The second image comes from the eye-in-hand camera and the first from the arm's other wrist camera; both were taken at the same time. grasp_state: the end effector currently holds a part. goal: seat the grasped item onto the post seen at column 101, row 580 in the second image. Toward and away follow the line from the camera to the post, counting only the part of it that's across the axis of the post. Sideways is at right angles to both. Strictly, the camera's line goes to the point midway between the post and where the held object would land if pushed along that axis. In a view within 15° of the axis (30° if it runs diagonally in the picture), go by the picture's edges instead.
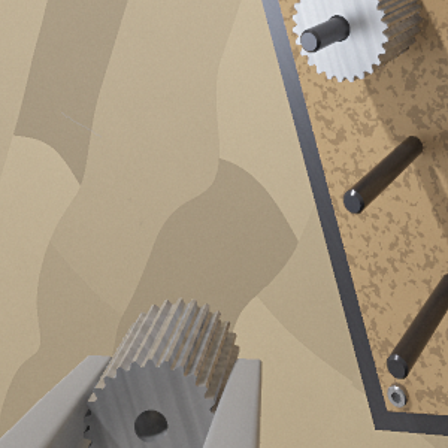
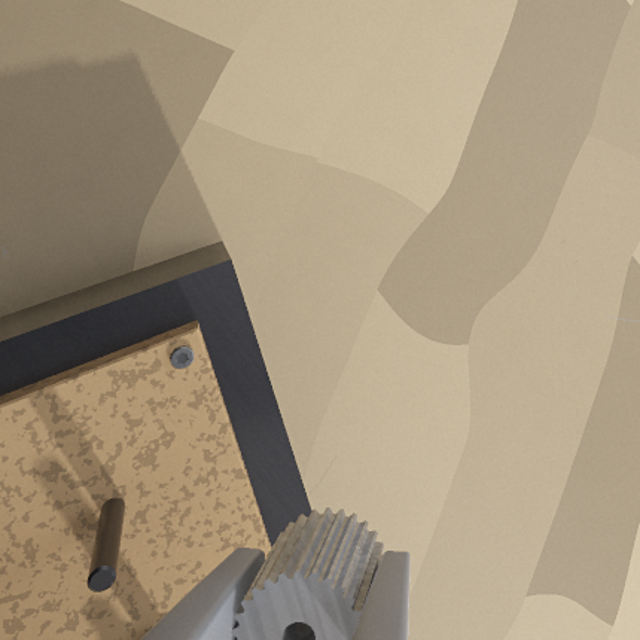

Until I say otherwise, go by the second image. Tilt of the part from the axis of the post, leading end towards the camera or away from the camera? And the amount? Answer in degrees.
Towards, 1°
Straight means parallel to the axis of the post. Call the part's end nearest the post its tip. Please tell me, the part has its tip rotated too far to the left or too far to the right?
Too far to the right.
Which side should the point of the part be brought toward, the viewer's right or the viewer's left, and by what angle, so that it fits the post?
The viewer's left, 27°
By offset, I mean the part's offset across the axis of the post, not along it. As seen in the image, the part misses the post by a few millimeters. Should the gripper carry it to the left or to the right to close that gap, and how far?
To the left, 42 mm
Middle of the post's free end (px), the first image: [396, 369]
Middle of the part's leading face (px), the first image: [181, 356]
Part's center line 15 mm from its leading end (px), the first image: [159, 407]
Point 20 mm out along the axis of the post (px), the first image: [348, 442]
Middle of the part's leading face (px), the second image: [329, 565]
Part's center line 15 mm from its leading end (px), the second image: [306, 618]
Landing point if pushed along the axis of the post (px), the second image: [314, 527]
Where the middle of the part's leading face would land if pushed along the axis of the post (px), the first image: [231, 309]
